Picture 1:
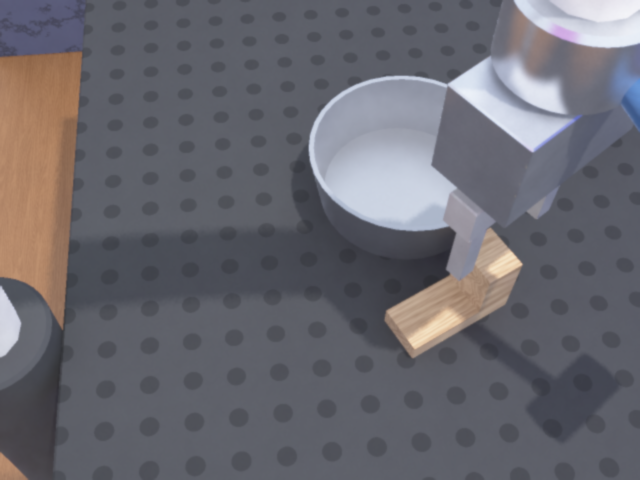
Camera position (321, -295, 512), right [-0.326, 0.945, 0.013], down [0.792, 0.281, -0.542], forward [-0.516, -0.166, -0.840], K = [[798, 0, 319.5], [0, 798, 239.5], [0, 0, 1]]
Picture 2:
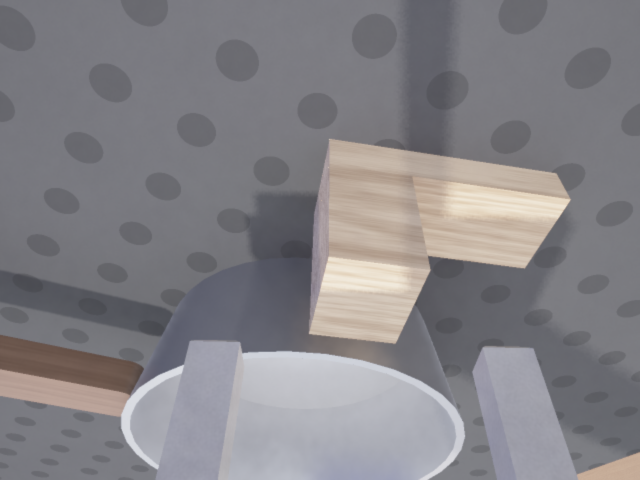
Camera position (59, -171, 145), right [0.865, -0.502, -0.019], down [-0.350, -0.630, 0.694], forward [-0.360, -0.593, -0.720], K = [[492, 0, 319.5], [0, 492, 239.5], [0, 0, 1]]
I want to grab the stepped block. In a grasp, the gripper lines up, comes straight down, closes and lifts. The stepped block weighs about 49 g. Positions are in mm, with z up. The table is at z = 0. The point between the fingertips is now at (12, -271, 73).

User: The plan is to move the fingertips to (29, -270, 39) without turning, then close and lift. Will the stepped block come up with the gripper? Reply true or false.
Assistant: true

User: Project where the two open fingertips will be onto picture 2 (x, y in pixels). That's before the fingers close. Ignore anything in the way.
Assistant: (303, 237) and (508, 241)

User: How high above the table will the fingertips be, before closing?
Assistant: 39 mm

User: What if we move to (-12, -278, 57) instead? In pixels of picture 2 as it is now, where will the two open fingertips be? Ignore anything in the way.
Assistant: (201, 339) and (397, 343)

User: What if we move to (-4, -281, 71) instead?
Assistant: (219, 376) and (430, 381)

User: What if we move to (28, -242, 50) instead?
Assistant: (236, 195) and (482, 199)

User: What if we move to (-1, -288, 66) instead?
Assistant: (245, 371) and (447, 375)

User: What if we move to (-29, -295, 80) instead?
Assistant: (180, 444) and (377, 448)

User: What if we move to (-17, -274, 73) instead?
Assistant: (168, 382) and (382, 386)

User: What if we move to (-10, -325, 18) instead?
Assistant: (295, 315) and (439, 318)
